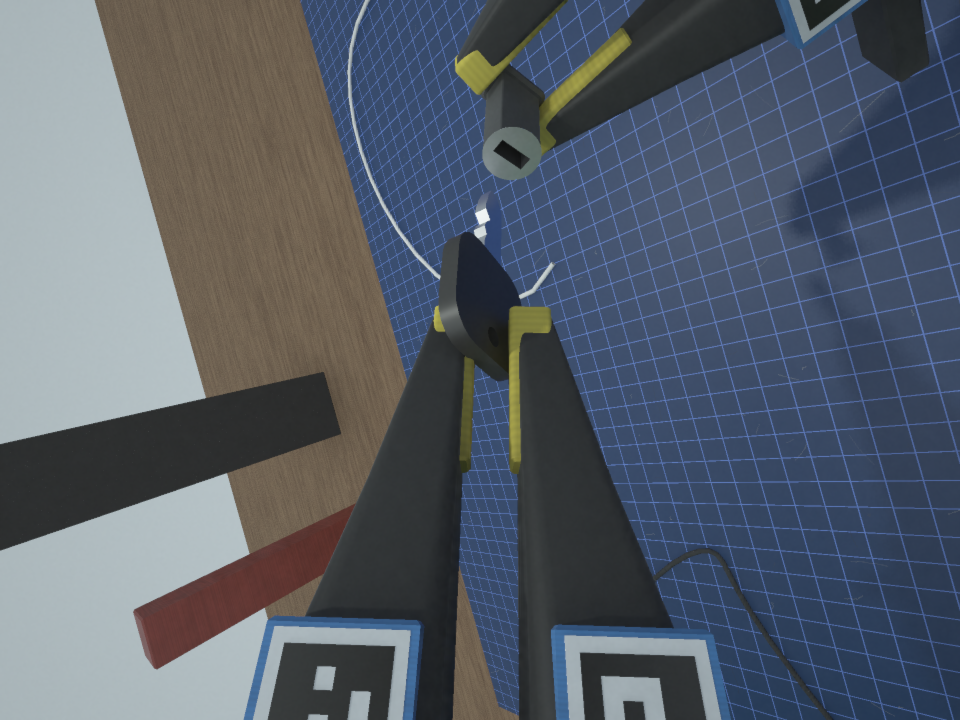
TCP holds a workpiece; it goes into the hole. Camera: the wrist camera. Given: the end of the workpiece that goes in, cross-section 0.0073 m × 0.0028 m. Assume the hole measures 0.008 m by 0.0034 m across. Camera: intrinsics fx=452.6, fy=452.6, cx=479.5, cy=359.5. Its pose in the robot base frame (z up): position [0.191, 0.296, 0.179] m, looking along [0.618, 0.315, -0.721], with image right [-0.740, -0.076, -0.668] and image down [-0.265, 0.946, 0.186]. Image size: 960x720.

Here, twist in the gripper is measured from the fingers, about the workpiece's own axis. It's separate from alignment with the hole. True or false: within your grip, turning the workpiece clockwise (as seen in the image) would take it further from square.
False
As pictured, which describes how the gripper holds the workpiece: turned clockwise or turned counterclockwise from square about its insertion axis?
It's held turned counterclockwise from square.
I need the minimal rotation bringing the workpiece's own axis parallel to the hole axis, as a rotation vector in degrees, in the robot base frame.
[-1, 1, -2]
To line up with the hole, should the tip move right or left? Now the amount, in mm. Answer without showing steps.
Right, 5.0 mm
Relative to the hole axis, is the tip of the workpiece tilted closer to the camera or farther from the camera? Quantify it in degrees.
Farther, 2°
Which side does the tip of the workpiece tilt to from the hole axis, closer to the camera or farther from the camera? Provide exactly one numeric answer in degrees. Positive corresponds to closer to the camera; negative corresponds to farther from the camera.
-2
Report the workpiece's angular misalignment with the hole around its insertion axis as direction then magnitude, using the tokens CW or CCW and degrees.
CW 23
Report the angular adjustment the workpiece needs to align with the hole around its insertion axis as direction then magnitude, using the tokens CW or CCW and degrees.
CCW 23
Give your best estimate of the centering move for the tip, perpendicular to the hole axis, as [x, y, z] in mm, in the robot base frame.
[-7.7, -7.5, 2.1]
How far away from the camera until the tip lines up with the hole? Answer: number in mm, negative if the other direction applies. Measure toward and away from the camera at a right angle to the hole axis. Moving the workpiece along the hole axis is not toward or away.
-9.8
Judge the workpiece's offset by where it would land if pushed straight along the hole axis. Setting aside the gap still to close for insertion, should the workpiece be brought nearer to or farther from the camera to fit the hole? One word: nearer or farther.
nearer
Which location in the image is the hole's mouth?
[511, 154]
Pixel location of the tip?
[488, 195]
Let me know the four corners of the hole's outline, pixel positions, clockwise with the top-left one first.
[502, 139], [530, 158], [520, 169], [492, 150]
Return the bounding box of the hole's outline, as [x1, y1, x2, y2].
[492, 139, 530, 169]
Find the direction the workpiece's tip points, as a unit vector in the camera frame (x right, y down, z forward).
[0.03, -0.85, 0.53]
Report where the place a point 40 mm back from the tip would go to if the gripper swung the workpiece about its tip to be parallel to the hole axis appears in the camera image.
[481, 335]
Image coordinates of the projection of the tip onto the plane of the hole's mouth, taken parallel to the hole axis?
[489, 190]
